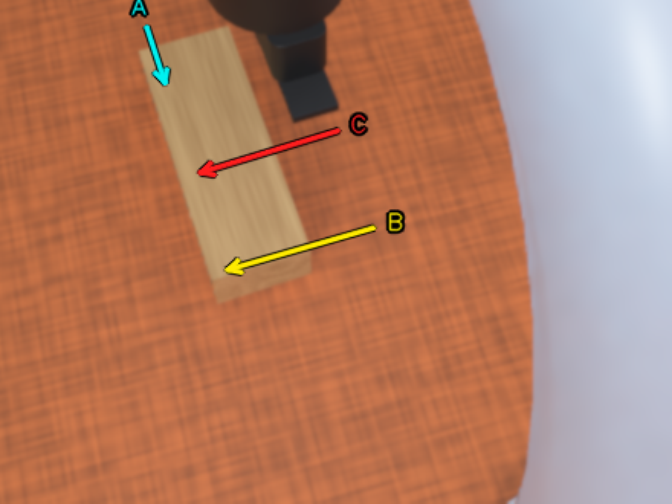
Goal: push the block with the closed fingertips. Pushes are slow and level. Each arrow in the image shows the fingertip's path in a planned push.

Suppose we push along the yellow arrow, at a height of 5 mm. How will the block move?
It slides, and turns clockwise by about 30° (seen from above).
